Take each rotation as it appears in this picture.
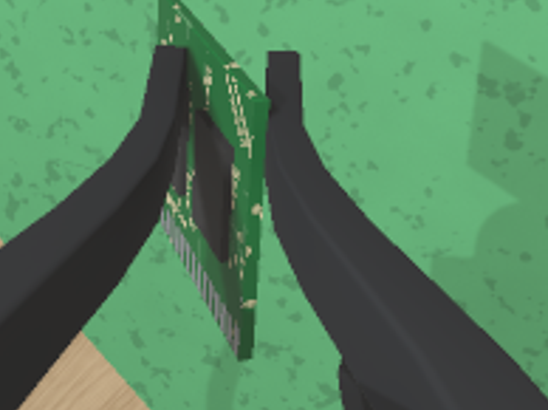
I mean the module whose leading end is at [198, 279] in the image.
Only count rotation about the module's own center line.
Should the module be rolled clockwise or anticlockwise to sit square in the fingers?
Clockwise

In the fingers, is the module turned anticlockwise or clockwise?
Anticlockwise
